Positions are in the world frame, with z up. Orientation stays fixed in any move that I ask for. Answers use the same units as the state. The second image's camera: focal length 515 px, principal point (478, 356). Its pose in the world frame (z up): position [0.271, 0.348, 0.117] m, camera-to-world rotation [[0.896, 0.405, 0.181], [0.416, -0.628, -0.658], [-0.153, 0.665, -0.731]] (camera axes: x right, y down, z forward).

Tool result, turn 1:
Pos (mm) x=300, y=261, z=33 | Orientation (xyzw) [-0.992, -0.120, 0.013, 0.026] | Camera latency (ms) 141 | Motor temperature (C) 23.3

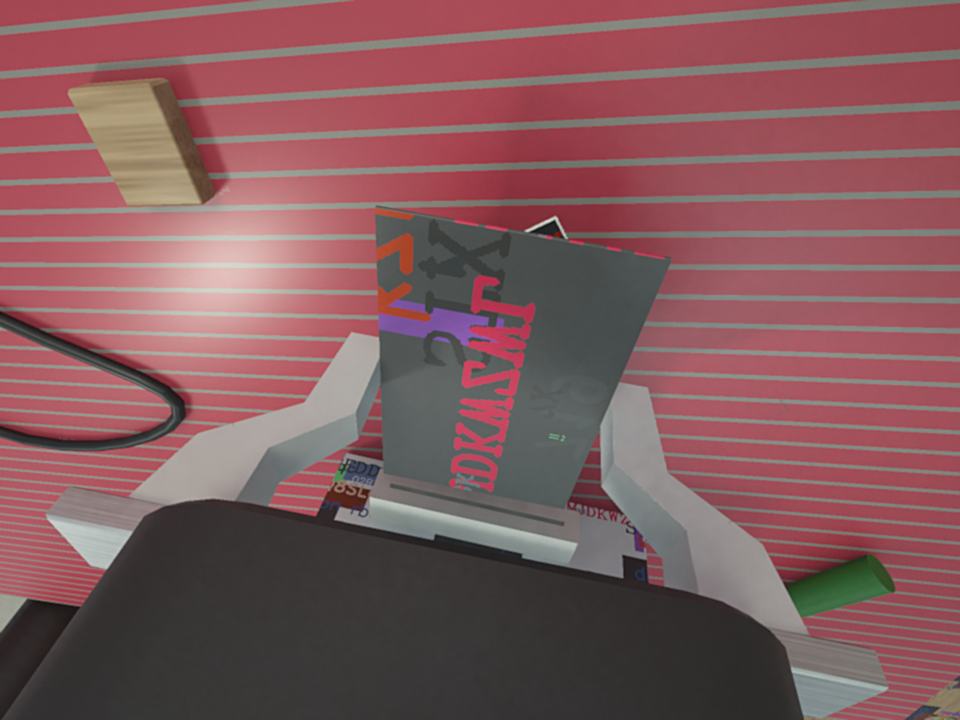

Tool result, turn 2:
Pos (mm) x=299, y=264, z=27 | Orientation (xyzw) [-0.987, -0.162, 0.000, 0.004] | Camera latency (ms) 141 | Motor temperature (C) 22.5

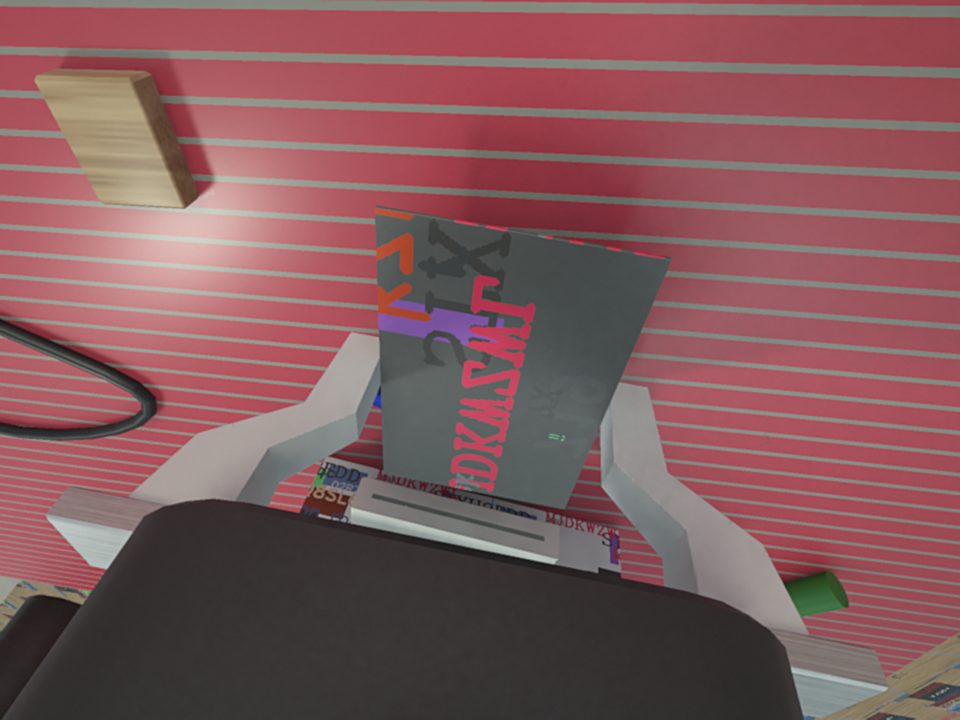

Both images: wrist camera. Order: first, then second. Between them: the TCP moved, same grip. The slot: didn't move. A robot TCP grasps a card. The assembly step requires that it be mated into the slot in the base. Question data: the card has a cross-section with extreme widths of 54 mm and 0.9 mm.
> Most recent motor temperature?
22.5 C

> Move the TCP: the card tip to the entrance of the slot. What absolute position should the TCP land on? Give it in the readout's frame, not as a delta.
x=300, y=252, z=30

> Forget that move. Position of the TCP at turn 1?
x=300, y=261, z=33

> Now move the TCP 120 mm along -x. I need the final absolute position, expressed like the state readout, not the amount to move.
x=179, y=264, z=27
